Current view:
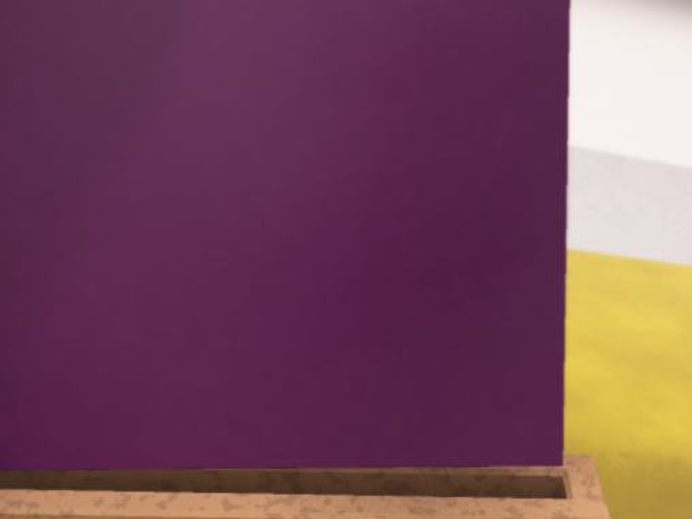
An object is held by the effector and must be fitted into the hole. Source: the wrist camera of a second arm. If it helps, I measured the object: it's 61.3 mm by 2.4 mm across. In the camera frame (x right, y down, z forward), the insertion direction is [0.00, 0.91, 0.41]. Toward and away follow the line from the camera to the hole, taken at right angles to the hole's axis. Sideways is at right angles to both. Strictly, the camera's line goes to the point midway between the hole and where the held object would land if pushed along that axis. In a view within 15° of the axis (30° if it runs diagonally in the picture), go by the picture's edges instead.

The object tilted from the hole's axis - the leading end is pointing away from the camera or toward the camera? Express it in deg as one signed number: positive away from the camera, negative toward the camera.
-6.6

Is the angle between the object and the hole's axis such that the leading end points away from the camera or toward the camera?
toward

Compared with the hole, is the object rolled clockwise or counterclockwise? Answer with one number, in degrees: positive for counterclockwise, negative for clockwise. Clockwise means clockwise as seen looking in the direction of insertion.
-1.9

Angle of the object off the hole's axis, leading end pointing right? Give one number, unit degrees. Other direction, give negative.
0.2
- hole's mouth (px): (206, 477)
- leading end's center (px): (200, 463)
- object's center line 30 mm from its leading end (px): (141, 96)
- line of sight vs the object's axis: 63.3°
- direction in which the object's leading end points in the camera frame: [0.04, 0.95, 0.32]
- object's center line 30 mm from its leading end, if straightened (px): (143, 99)
